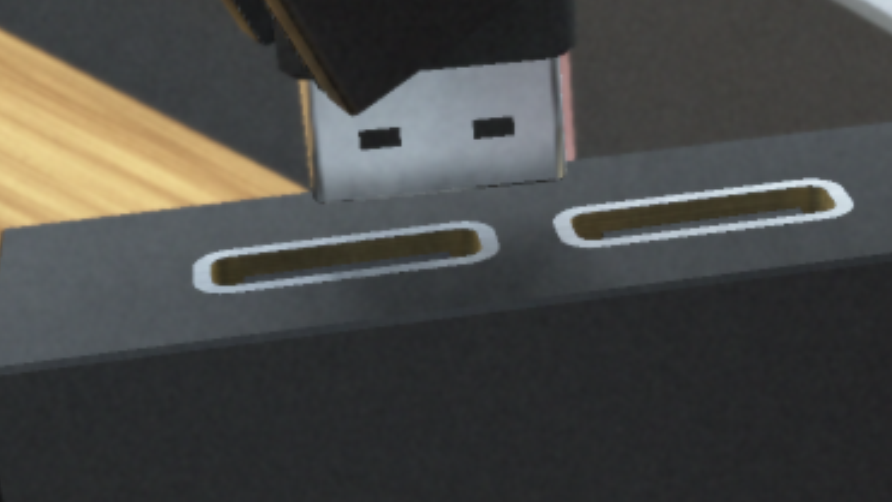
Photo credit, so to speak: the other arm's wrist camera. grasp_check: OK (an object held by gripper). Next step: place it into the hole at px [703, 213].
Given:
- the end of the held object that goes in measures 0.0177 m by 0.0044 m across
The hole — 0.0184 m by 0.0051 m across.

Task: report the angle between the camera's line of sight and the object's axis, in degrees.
71 deg
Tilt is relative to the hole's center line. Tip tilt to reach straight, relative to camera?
2° away from the camera.
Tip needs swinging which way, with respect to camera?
Away from the camera.
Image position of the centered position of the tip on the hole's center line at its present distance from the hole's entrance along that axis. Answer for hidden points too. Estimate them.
(701, 177)
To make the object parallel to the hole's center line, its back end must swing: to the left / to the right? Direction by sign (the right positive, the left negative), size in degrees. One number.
-1
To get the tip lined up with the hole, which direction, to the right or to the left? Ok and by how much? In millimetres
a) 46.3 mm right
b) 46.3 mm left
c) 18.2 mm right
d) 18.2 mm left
c
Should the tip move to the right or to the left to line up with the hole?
right
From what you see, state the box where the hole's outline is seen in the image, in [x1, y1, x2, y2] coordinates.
[570, 187, 836, 239]
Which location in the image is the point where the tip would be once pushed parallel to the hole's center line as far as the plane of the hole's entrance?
(443, 218)
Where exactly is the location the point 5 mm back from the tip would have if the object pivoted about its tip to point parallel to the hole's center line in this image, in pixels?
(433, 115)
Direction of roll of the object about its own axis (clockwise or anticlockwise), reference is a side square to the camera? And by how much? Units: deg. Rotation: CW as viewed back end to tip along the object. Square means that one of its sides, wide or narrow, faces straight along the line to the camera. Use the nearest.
anticlockwise, 3 deg
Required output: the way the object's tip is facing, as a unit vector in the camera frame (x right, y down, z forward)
[0.05, 0.90, 0.44]
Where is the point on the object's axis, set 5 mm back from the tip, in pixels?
(433, 114)
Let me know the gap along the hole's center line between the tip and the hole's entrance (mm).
2.7 mm
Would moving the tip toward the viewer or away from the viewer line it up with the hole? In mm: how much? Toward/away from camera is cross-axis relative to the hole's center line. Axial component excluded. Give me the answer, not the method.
toward, 2.4 mm
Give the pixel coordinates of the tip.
(439, 183)
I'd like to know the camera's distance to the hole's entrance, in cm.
16.0 cm
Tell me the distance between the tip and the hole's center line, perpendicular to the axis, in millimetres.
18.4 mm
